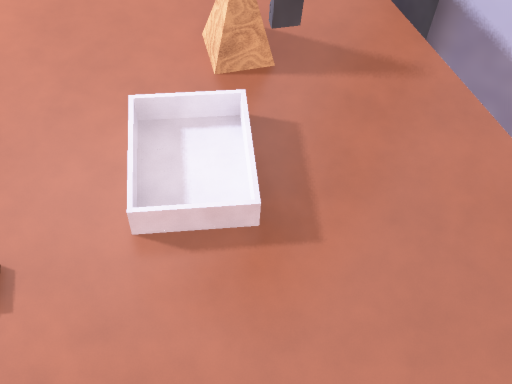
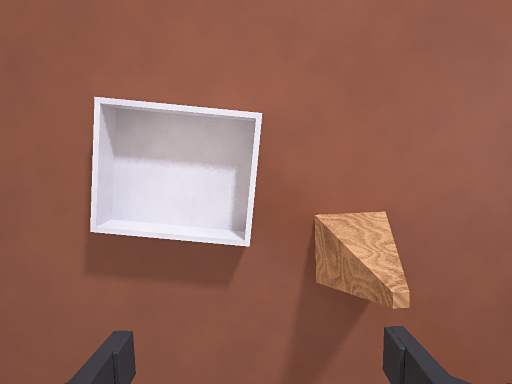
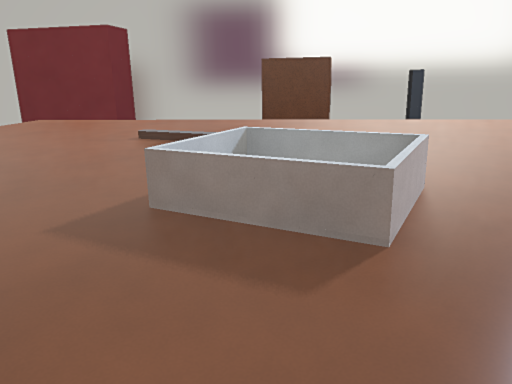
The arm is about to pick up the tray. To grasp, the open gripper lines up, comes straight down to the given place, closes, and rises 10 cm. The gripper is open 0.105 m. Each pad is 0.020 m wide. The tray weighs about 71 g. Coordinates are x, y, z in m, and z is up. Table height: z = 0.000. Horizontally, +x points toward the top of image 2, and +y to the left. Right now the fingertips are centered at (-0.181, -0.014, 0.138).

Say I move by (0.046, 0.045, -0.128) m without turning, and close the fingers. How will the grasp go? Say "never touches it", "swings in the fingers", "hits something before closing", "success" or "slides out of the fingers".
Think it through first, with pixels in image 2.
Open fingertips: (133, 199) and (266, 197)
Their height above the table: 0.010 m
Way in: clear.
The fingers overlap it by 0.020 m from their tips.
Width at the pads: 0.007 m
Once gripped, the pads press on it head-on.
Weight: about 71 g
Center of mass: (180, 171), 0.059 m horizontally from the middle of where it's gripped
The pads can hold that.
Answer: success

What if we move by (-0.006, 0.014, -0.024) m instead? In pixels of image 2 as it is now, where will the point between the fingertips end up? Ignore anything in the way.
(229, 332)

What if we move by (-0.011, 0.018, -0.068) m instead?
(229, 302)

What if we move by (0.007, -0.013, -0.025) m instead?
(284, 306)

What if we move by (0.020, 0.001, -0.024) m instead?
(256, 281)

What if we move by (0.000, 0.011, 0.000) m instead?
(232, 350)

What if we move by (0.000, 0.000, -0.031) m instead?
(258, 314)

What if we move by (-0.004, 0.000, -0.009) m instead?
(258, 346)
